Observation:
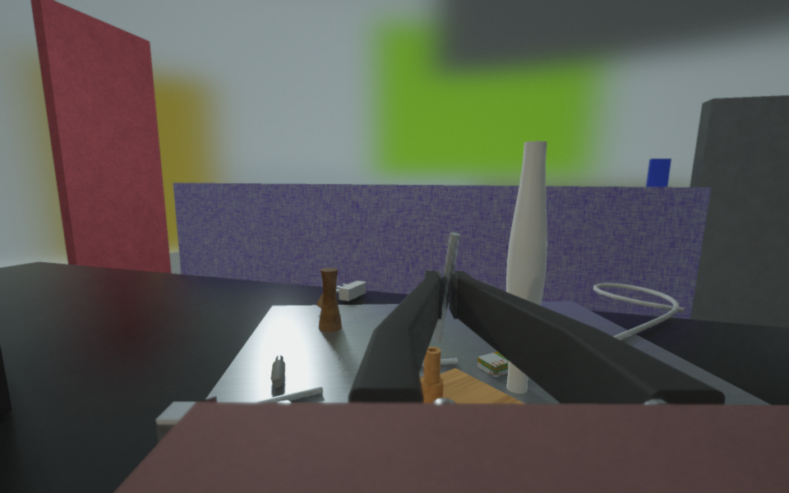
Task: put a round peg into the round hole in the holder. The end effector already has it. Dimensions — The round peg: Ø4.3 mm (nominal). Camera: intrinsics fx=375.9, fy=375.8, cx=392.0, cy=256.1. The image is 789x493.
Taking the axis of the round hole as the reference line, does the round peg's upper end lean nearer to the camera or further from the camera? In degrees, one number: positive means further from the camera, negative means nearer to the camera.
-9
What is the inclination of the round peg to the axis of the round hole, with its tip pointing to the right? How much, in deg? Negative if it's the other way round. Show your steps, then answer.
Tip at (437, 339)
50 mm back along its center line: (454, 238)
If it were straight, that would be at (441, 234)
The difference has a component of 12.7 px to the right
At about 2.29 px/mm, that's 12.7 / 2.29 = 5.5 mm
Its upper end leans asin(5.5 / 50) = 6° that way, so its tip points to the left
Answer: -6
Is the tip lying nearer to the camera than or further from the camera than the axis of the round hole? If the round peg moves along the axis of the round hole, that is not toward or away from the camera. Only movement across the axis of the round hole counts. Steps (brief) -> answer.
Tip at (437, 339), round hole at (432, 350)
Gap along the axis ≈ 14.4 mm
Pushed straight in, it lands at (436, 367)
Its miss has a component of 17.1 px nearer to the camera
Scale that way ≈ 0.86 px/mm
Offset = 17.1 / 0.86 = 19.9 mm
Answer: nearer
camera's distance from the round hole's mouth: 20.8 cm
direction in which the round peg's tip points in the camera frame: [-0.10, 0.94, 0.33]
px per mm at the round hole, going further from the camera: 0.8
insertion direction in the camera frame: [-0.01, 0.98, 0.18]
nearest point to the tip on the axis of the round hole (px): (433, 324)
